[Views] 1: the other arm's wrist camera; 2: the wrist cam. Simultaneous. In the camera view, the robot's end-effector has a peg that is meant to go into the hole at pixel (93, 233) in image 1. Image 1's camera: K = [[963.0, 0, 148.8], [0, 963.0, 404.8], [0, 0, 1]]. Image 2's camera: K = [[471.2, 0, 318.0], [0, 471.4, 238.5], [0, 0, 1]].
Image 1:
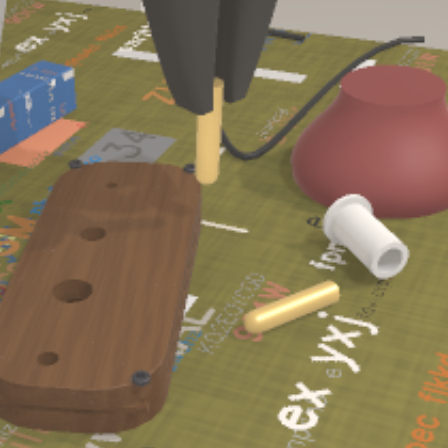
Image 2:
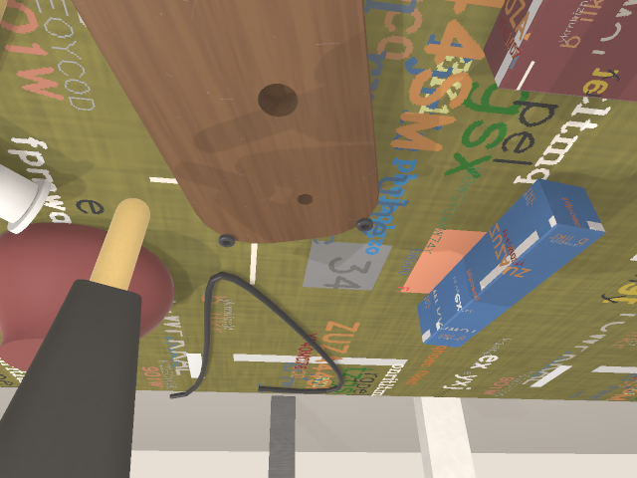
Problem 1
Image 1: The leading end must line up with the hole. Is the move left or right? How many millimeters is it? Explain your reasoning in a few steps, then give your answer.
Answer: Leading end at [206, 183], hole at [93, 233]
Gap along the axis ≈ 14.7 mm
Pushed straight in, it lands at [206, 220]
Its miss has a component of 113.3 px right
Scale that way ≈ 2.81 px/mm
Offset = 113.3 / 2.81 = 40.3 mm
So: 40.3 mm left

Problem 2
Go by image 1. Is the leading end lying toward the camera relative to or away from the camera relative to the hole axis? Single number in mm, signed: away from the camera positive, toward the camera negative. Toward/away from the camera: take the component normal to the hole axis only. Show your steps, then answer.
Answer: Image 1: leading end at [206, 183], hole at [93, 233]
Image 2: leading end at [137, 202], hole at [277, 100]
Let g be the gap along the axis, d the offset away from image 1's camera, and s the offset to the right in image 1
s ≈ 40.3 mm
In image 1 it looks 14.7 mm out along the axis: 0.87 g + 0.5 d - 0.03 s = 14.7
In image 2 it looks -34.0 mm across the axis (right is positive): 0.41 d - 0.91 s = -34.0
Solving: g = 14.5 mm, d = 6.5 mm
So: 6.5

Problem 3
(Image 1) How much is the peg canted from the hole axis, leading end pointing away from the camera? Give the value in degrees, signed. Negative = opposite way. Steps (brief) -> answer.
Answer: Leading end at [206, 183]
20 mm back along its center line: [208, 129]
If it were straight, that would be at [206, 128]
The difference has a component of 1.0 px toward the camera
At about 1.3 px/mm, that's 1.0 / 1.3 = 0.8 mm
Its tail end leans asin(0.8 / 20) = 2° that way, so its leading end points away from the camera
So: 2
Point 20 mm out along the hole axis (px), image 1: [89, 182]
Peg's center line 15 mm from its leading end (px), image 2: [120, 250]
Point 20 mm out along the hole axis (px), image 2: [275, 160]
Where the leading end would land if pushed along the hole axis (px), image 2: [148, 161]
